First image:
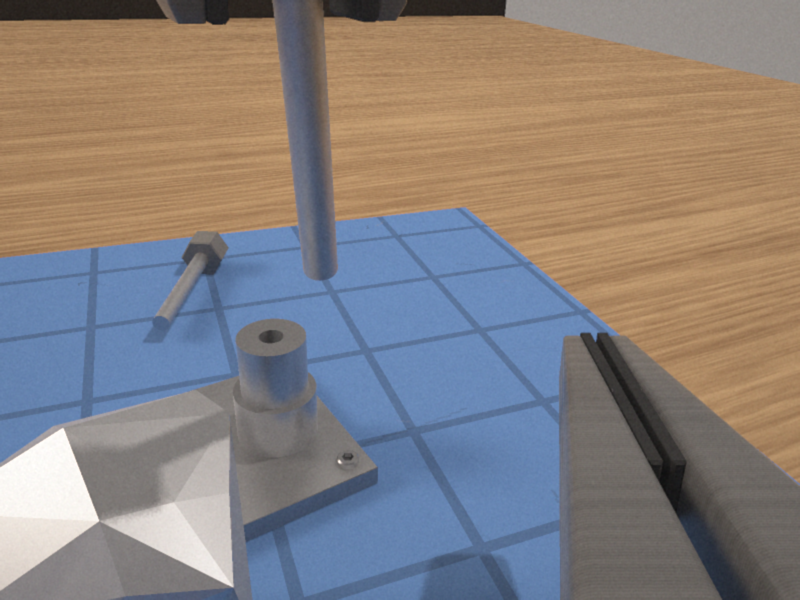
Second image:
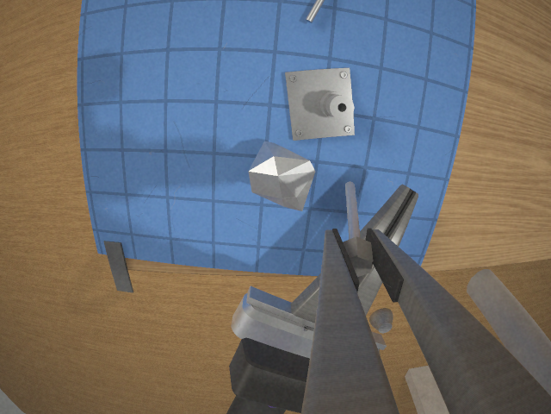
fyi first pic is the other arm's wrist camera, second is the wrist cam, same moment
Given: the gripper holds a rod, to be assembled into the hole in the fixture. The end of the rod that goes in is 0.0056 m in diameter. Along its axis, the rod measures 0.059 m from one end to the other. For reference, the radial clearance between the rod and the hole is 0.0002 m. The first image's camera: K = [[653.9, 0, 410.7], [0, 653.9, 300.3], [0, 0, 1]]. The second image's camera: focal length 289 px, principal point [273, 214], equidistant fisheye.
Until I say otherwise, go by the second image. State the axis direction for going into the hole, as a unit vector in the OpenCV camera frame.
[0.00, -0.43, 0.90]
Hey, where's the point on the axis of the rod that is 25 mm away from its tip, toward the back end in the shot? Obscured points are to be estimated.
[352, 214]
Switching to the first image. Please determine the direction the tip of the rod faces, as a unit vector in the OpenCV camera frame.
[-0.04, 0.66, 0.75]
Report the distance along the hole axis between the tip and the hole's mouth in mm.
38.5 mm
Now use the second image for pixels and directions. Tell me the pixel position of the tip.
[349, 185]
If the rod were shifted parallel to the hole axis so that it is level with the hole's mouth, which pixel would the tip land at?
[336, 167]
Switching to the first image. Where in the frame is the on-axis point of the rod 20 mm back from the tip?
[312, 168]
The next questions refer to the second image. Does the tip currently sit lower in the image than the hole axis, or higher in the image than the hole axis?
lower
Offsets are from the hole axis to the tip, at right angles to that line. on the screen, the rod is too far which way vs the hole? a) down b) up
a
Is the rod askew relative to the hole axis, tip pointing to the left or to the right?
right
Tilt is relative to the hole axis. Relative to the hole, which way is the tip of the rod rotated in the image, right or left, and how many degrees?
Right, 8.2 degrees
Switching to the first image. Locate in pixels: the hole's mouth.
[271, 336]
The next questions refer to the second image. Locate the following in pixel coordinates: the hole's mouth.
[342, 107]
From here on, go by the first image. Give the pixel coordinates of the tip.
[320, 268]
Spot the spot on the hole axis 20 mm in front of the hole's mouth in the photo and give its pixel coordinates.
[265, 262]
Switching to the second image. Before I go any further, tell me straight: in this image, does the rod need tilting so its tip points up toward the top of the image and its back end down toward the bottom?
No
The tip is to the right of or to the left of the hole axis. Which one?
left
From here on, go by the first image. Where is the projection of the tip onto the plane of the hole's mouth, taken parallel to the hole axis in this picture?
[325, 447]
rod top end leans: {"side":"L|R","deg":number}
{"side":"L","deg":3.2}
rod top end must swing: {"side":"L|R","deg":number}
{"side":"R","deg":3.2}
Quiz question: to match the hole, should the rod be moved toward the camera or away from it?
Away from it
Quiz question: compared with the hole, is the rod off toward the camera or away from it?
Toward it
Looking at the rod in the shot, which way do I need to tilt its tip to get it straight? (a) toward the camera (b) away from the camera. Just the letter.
a
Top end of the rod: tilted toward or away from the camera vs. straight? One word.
toward
